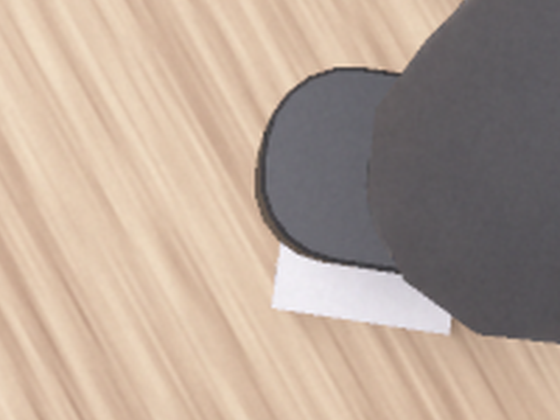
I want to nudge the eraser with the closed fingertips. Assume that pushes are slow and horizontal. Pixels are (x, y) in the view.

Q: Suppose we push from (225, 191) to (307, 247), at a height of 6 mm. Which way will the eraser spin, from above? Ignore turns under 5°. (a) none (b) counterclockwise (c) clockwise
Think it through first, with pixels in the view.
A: In the view, it goes mostly right.
The center of mass is at (363, 285).
The push's line passes through the center of mass.
Pushing right, through the center of mass, slides it with almost no turn.
Answer: a
